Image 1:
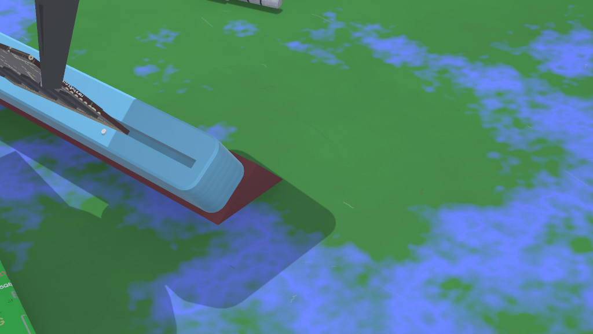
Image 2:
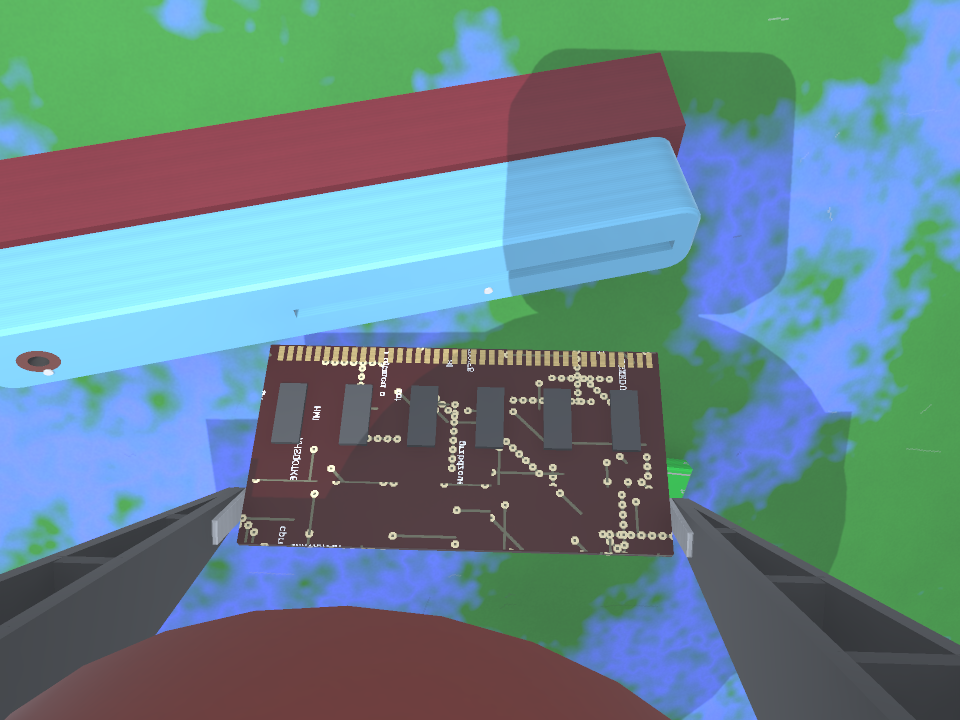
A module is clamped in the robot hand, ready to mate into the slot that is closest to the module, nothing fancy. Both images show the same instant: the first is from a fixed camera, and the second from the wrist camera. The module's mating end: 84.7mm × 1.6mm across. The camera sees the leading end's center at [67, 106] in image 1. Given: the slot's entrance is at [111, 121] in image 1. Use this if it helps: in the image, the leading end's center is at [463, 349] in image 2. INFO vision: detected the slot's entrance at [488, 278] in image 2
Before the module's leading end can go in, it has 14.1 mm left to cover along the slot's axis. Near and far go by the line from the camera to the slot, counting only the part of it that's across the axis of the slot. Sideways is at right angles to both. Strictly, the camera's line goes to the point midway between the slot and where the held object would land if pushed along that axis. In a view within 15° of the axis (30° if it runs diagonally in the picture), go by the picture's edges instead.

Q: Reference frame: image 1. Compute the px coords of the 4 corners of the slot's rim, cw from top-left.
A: [41, 80], [195, 159], [190, 168], [36, 87]

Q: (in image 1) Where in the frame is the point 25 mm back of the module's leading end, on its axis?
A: [15, 67]

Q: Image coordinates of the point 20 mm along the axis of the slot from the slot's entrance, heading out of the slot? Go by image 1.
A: [80, 95]

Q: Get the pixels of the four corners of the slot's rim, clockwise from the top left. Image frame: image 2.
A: [294, 309], [673, 240], [670, 249], [298, 318]

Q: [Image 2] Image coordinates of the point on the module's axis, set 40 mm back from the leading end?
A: [454, 526]

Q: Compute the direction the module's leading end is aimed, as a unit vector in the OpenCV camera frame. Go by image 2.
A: [0.03, -0.88, 0.48]

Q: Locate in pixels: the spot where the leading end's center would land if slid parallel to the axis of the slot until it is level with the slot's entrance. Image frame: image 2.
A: [450, 297]

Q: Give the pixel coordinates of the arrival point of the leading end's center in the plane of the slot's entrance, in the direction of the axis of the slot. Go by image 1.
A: [88, 123]

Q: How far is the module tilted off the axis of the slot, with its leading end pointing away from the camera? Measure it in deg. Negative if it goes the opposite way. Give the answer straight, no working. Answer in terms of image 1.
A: -14

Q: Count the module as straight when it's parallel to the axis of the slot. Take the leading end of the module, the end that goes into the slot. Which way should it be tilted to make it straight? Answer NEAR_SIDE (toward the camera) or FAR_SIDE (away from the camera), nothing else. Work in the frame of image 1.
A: FAR_SIDE

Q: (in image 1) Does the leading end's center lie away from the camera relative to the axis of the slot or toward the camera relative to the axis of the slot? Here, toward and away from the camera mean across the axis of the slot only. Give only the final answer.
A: away

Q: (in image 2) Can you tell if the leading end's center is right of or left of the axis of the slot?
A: left

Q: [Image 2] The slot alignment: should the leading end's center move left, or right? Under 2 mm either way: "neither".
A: right
